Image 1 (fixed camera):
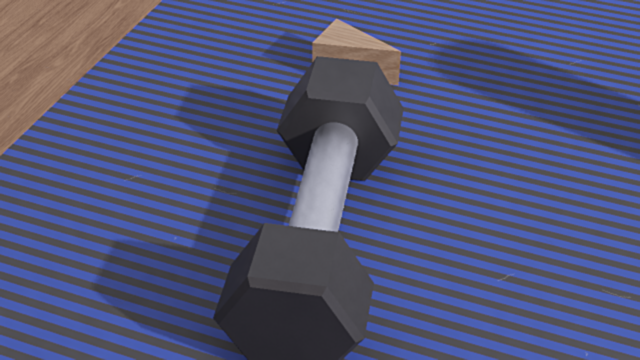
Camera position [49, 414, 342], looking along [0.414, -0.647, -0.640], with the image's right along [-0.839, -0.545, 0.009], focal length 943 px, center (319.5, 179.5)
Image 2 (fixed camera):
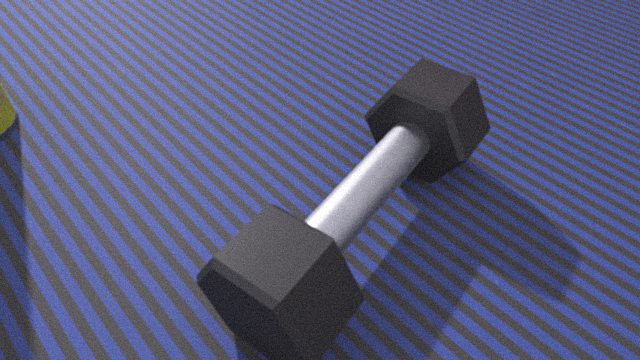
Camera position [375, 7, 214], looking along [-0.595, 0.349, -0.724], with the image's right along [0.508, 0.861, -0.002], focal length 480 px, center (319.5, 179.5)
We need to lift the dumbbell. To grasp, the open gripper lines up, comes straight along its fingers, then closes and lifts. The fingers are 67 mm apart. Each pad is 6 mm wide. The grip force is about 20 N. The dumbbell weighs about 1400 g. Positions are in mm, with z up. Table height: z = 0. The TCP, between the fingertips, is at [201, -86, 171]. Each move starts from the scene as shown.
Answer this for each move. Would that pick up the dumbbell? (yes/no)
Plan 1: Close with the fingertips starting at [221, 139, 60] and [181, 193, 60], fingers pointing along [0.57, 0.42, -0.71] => no
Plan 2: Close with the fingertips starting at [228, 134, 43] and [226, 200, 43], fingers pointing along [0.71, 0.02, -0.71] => no
